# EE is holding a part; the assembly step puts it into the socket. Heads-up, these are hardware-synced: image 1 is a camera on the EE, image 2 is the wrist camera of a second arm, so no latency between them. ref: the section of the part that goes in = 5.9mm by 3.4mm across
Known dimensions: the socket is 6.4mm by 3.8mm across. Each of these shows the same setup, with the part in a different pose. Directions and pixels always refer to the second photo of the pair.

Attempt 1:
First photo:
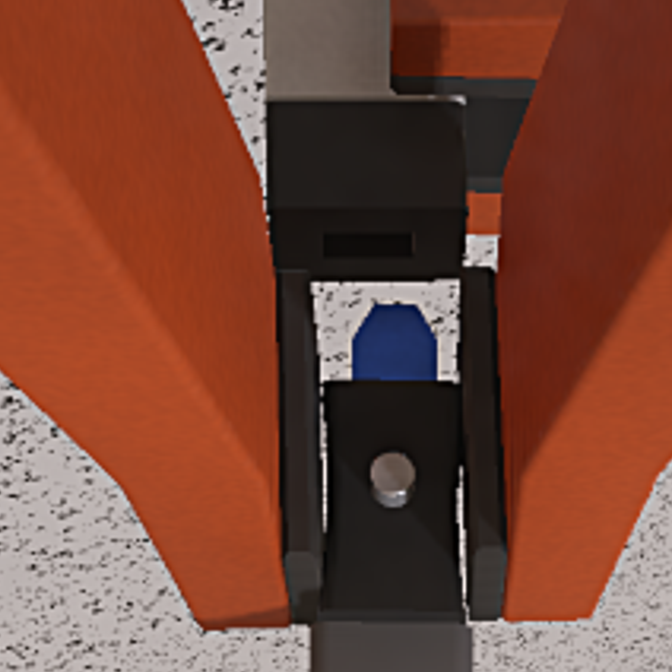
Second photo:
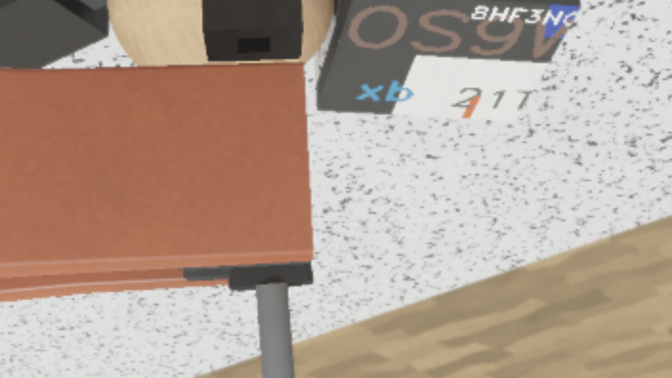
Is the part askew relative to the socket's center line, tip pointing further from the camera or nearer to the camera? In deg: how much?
2 degrees nearer

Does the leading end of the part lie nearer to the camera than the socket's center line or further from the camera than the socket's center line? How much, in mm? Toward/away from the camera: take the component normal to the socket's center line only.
1.8 mm nearer

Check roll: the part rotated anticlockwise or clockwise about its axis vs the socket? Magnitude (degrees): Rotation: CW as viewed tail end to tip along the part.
1 degree anticlockwise

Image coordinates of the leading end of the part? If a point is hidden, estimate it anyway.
[256, 81]

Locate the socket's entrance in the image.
[253, 45]

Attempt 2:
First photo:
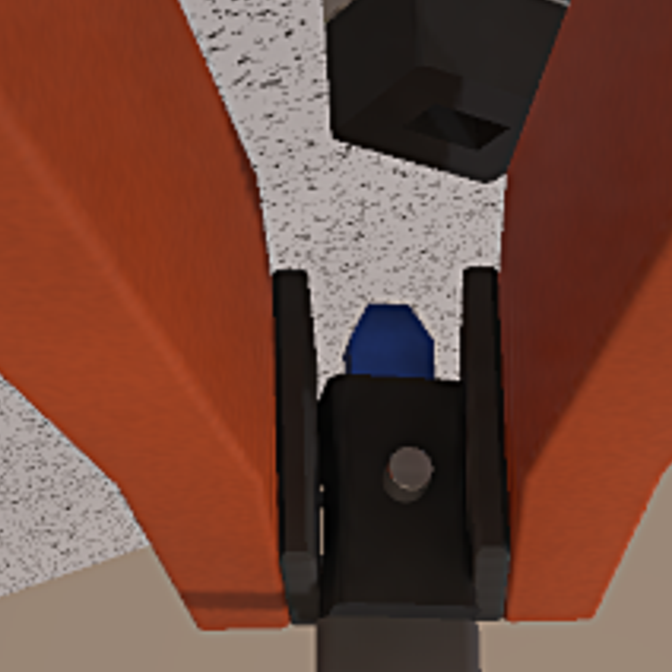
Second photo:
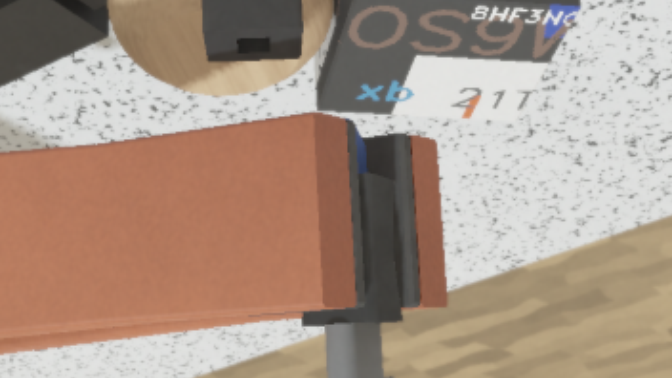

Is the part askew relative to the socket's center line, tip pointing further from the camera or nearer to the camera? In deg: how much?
2 degrees nearer

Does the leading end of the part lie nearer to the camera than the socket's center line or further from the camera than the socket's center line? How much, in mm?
0.1 mm further

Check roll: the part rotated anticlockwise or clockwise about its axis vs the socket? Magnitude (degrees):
24 degrees anticlockwise

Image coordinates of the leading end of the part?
[342, 119]

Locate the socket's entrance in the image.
[253, 45]

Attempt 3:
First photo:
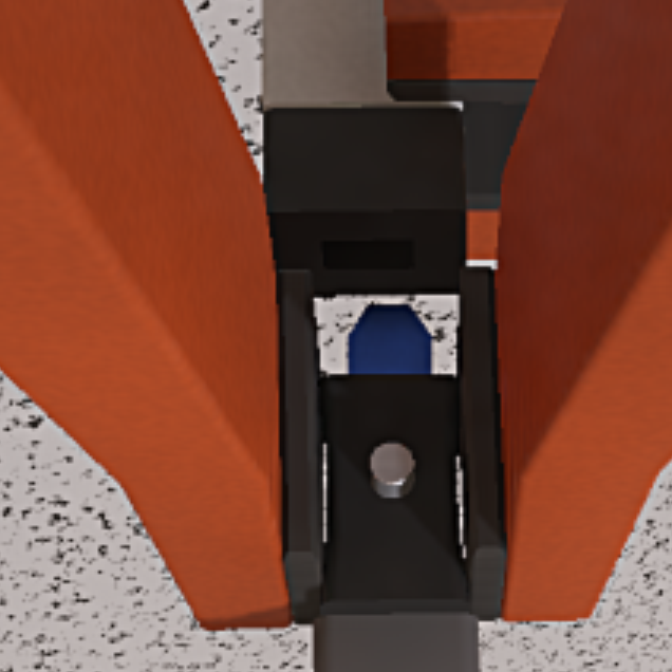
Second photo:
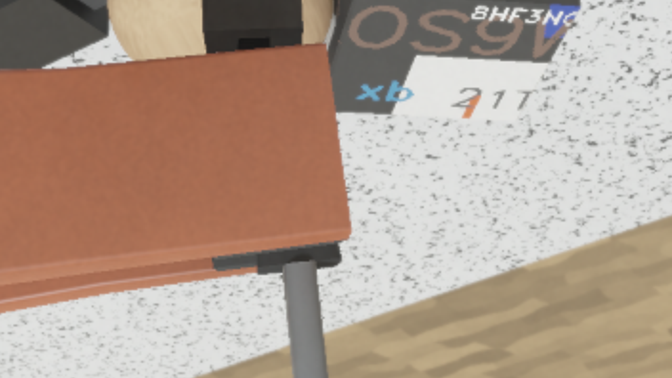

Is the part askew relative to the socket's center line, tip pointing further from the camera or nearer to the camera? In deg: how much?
1 degree nearer

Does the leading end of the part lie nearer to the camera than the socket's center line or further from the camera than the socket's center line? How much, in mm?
1.3 mm nearer

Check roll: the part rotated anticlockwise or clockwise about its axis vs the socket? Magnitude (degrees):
1 degree clockwise

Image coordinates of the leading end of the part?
[277, 65]

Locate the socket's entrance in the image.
[253, 45]

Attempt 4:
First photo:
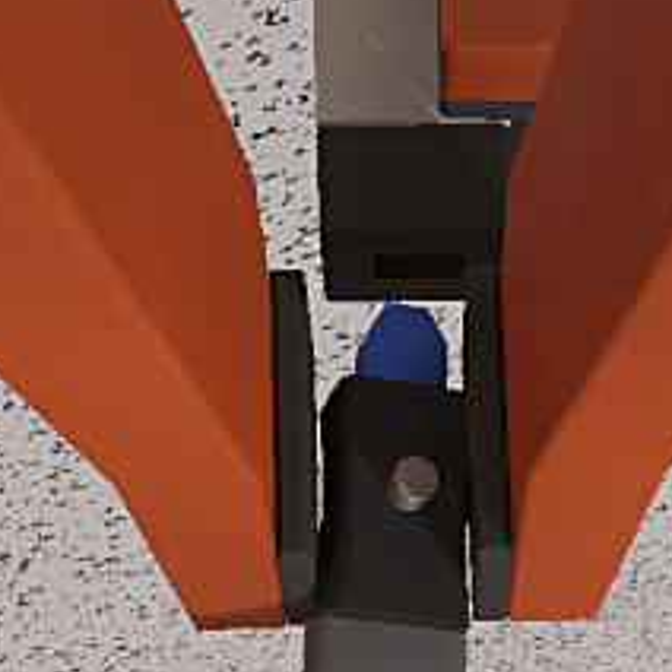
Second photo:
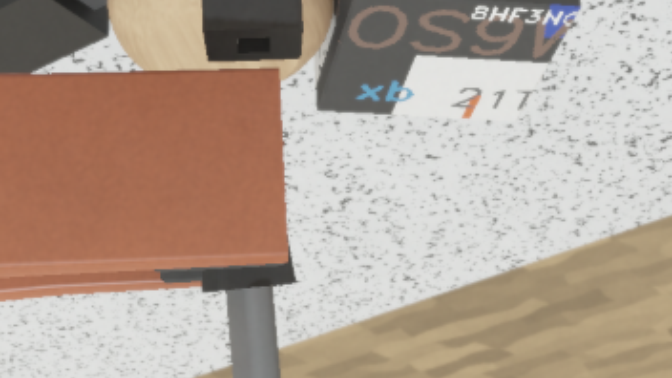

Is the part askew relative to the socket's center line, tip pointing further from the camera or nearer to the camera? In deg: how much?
5 degrees nearer

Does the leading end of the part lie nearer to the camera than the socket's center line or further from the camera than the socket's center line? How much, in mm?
1.1 mm further

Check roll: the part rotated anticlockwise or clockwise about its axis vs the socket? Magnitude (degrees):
14 degrees clockwise

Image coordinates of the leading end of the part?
[231, 86]

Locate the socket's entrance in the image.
[253, 45]
